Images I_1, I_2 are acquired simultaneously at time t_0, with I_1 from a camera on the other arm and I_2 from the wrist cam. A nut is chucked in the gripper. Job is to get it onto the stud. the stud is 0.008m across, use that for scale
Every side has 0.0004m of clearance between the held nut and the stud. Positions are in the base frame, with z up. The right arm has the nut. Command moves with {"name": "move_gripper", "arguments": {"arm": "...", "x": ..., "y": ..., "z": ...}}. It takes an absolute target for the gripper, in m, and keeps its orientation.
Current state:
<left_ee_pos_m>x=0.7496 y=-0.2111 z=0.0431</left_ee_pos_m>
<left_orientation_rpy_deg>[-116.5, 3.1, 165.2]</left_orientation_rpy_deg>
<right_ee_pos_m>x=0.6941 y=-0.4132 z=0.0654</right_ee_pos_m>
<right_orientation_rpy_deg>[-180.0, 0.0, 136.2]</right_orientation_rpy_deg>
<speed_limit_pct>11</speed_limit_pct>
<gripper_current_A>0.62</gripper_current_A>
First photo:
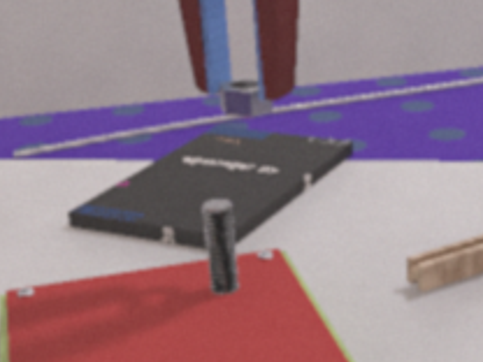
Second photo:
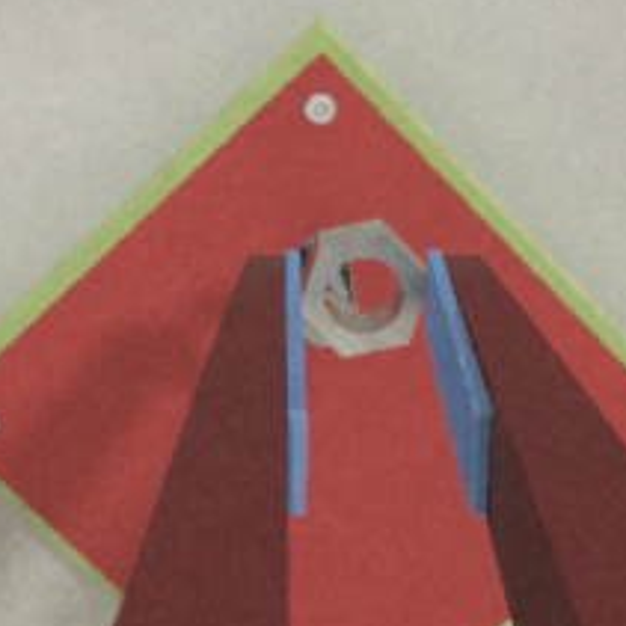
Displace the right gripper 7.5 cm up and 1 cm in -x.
{"name": "move_gripper", "arguments": {"arm": "right", "x": 0.6841, "y": -0.4132, "z": 0.1404}}
